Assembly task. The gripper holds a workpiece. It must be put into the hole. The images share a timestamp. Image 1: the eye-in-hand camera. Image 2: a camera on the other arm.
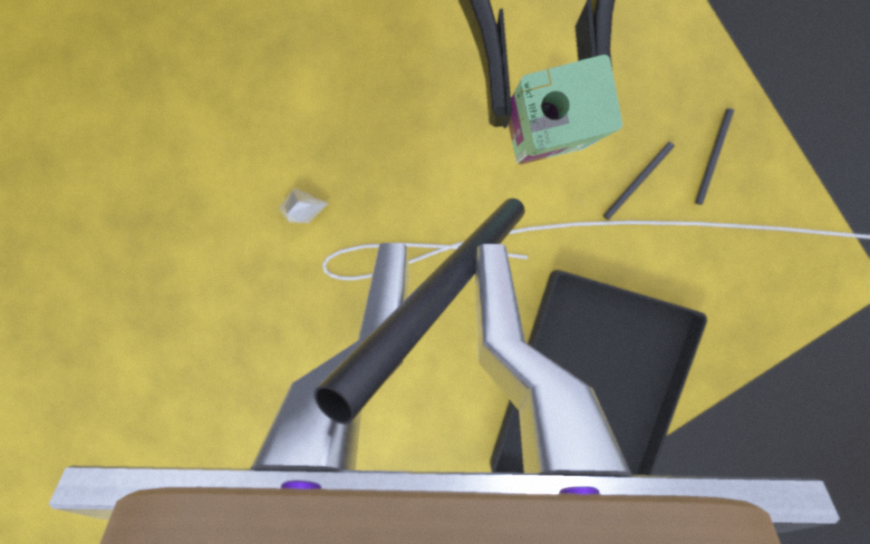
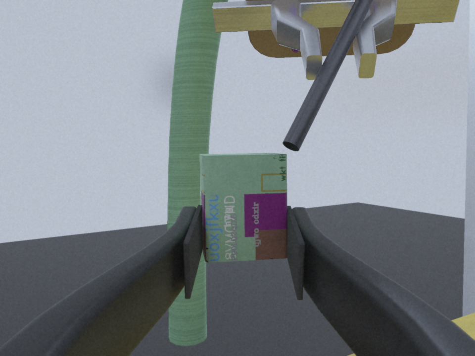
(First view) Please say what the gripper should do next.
Tilt the workpiece's tail end 26 degrees right and 21 degrees up in the image, pivoting on its leading end. Shift the workpiece 12 mm right and 30 mm up in the image. Then push it straight in.
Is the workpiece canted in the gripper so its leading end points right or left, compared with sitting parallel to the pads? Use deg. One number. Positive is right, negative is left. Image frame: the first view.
25
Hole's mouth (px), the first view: (555, 105)
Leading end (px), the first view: (513, 209)
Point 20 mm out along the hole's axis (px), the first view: (575, 83)
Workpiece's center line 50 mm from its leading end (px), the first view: (438, 291)
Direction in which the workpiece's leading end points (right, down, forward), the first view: [0.44, -0.45, 0.78]
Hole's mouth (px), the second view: (255, 153)
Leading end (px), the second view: (290, 146)
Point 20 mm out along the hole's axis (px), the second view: (254, 92)
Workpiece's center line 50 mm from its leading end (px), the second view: (340, 47)
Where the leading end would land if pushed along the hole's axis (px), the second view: (290, 151)
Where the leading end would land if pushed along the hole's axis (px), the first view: (511, 210)
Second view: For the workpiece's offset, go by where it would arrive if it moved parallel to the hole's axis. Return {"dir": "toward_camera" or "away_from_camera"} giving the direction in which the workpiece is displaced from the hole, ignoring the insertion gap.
{"dir": "away_from_camera"}
